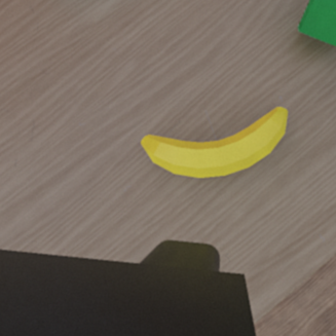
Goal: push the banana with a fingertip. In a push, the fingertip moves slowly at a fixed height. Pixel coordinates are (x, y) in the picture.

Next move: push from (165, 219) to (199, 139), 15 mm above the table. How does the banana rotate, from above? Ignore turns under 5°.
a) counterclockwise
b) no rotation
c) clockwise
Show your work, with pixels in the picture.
In the picture, it goes mostly up.
The center of mass is at (219, 149).
The push's line passes left of the center of mass.
Pushing up, left of the center of mass, turns it clockwise.
Answer: c
